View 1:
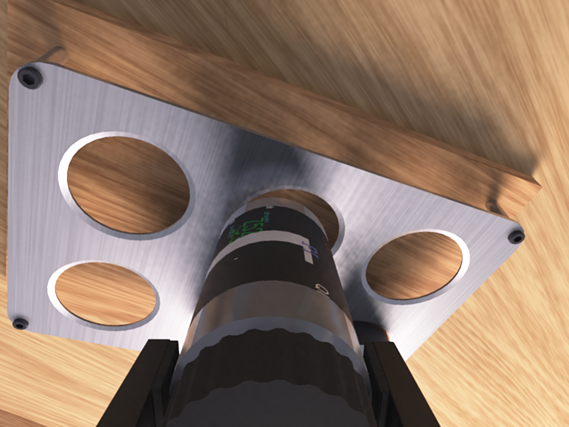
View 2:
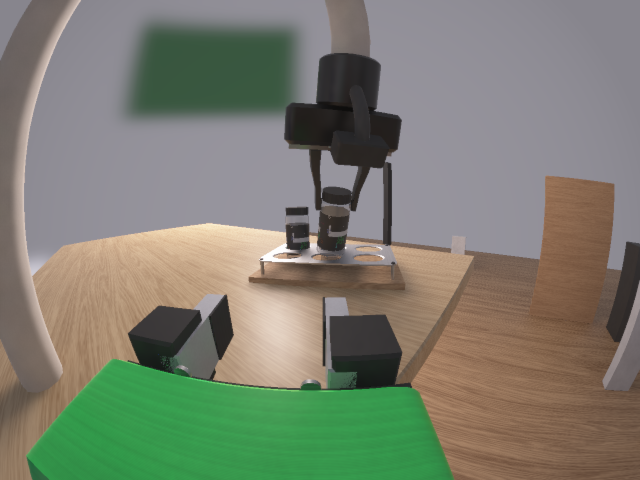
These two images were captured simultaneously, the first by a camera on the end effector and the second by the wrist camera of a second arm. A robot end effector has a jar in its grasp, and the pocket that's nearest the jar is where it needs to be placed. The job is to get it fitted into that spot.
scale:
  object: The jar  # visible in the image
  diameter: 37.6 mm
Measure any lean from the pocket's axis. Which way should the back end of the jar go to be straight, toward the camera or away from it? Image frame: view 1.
Away from the camera, by 18.6°.
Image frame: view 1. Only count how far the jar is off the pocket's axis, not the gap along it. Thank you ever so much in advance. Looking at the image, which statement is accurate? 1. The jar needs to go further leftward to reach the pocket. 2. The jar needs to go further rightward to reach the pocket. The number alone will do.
2
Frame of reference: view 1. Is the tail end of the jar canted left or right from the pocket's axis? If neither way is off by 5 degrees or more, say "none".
none
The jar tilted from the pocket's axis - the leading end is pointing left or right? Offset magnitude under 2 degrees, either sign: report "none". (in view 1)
none
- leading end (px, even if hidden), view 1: (273, 247)
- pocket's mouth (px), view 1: (286, 234)
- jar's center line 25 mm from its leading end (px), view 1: (272, 282)
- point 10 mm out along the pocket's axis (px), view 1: (288, 253)
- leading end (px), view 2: (330, 251)
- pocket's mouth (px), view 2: (326, 256)
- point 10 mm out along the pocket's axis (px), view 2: (326, 249)
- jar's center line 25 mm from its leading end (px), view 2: (332, 234)
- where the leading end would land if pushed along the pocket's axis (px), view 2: (330, 256)
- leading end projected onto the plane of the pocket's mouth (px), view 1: (272, 233)
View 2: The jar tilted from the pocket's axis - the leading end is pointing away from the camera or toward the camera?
away
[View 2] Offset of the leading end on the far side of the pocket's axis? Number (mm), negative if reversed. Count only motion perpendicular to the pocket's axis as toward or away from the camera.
0.3
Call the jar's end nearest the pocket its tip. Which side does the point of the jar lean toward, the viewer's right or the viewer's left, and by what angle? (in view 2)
The viewer's left, 6.1°
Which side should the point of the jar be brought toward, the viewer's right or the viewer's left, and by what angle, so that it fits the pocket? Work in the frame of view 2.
The viewer's right, 6.1°
